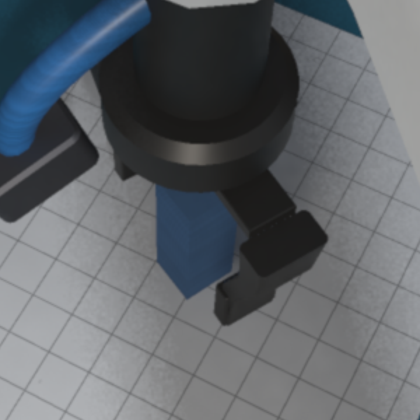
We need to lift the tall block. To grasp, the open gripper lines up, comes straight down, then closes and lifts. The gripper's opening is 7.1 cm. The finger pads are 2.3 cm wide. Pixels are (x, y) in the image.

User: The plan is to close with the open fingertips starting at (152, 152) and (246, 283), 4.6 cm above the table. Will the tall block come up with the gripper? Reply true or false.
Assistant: true
